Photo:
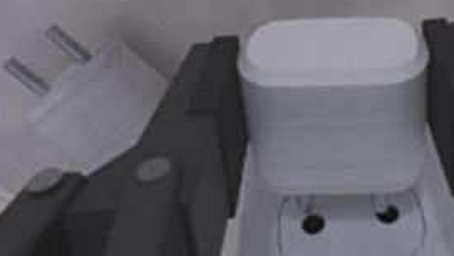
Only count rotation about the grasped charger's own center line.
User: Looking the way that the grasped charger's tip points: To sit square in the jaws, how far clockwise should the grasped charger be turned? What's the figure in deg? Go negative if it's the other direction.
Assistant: -4
